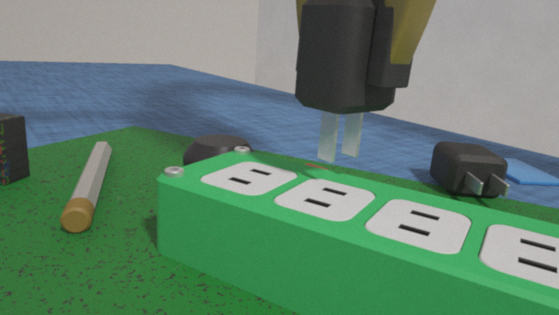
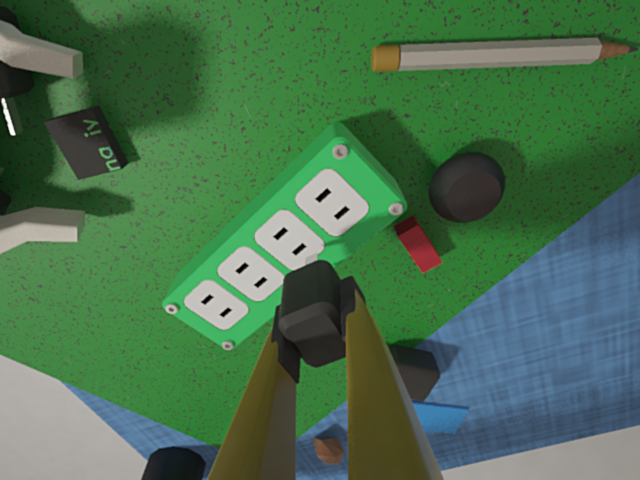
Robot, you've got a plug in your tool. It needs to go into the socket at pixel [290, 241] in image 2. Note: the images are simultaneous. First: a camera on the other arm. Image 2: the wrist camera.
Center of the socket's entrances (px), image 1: (326, 196)
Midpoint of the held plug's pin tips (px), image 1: (337, 158)
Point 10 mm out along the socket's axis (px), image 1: (329, 166)
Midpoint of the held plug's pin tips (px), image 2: (317, 265)
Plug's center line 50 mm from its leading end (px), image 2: (319, 339)
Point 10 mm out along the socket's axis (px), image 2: (288, 252)
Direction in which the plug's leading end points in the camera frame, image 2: [-0.02, -0.51, 0.86]
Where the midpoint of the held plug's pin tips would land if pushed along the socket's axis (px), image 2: (317, 255)
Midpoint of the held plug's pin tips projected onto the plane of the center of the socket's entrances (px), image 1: (335, 181)
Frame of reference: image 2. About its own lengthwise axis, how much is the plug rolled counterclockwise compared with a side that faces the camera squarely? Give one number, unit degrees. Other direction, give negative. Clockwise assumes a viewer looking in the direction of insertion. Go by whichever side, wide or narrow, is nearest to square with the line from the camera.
26
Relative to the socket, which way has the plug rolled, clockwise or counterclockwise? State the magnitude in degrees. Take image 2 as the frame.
Clockwise, 17°
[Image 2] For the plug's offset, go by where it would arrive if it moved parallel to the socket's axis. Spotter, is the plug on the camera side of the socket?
No
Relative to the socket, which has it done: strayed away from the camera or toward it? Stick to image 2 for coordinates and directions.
away
